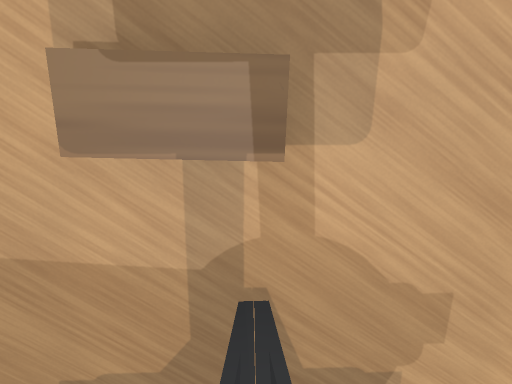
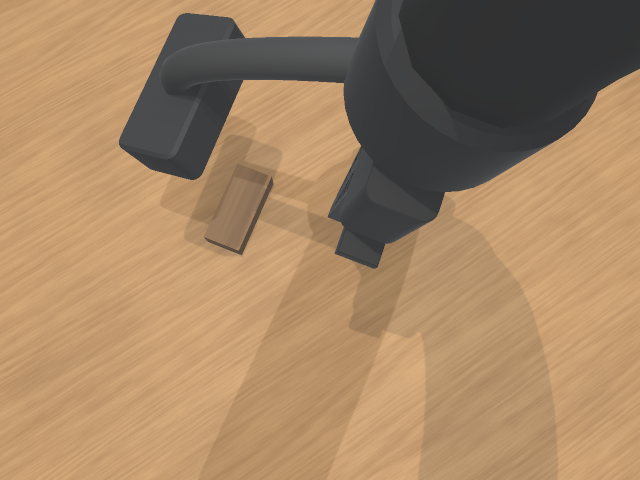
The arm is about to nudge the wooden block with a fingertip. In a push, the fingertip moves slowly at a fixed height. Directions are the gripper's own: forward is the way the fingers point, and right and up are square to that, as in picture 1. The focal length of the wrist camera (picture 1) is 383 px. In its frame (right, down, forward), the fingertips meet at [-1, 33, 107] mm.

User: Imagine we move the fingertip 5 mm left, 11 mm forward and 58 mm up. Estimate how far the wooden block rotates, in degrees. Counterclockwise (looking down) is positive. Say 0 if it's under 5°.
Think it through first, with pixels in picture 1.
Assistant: The push goes from [253, 312] to [227, 93].
In picture 1, it goes mostly up.
The center of mass is at [176, 104].
The push's line passes right of the center of mass.
Pushing up, right of the center of mass, turns it counterclockwise.
Answer: 32
